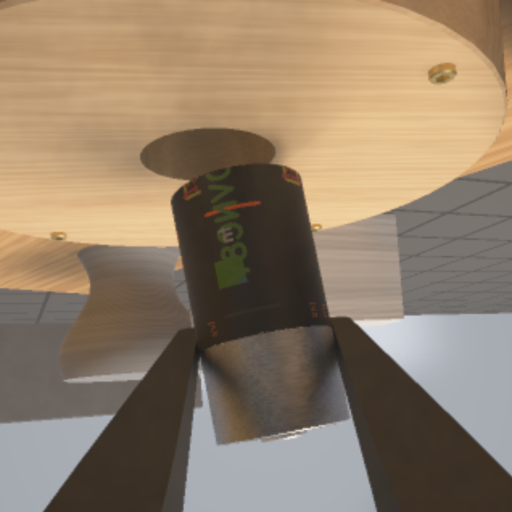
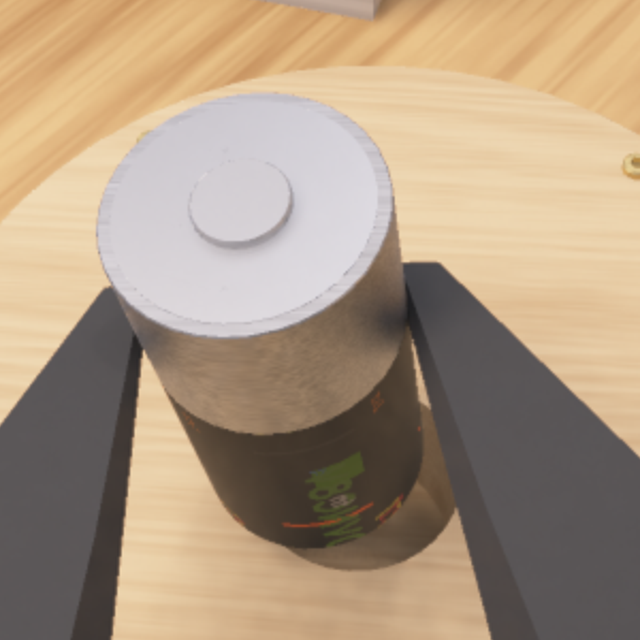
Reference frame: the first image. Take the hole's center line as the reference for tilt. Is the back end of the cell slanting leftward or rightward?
It slants rightward.
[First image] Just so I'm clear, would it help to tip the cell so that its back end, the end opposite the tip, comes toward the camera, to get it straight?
No
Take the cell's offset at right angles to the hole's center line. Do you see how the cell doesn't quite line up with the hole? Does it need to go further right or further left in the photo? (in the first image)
It needs to go further left.
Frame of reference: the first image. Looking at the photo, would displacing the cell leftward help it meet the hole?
Yes
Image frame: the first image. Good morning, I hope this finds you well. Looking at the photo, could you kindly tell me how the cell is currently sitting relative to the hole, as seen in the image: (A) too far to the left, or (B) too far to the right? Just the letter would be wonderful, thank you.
B
